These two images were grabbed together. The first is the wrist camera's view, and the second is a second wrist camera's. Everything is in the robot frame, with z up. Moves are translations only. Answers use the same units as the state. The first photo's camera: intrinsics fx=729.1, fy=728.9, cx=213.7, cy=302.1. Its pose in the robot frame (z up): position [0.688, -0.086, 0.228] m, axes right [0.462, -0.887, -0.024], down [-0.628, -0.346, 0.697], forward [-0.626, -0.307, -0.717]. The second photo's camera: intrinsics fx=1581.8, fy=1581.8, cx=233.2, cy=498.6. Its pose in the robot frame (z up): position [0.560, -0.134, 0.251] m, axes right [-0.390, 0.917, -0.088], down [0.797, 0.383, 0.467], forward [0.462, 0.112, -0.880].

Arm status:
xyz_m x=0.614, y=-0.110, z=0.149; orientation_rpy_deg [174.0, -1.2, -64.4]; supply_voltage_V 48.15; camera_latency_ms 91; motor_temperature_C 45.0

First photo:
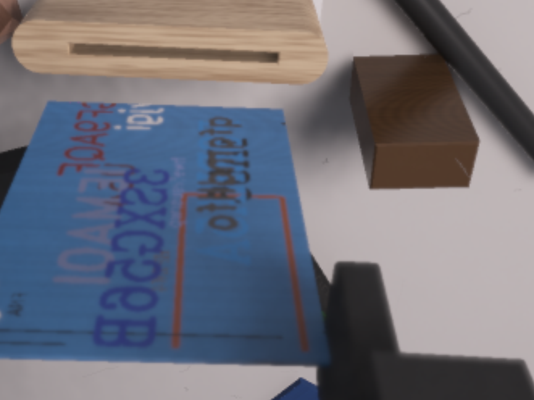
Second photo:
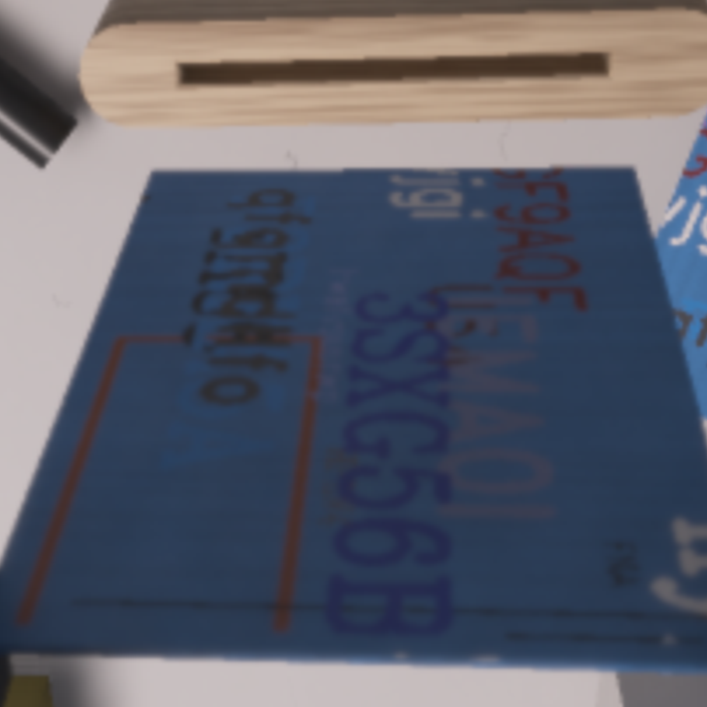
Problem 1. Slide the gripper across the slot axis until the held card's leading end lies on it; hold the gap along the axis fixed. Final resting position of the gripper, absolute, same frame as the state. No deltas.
x=0.614, y=-0.110, z=0.149
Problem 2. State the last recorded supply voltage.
48.15 V
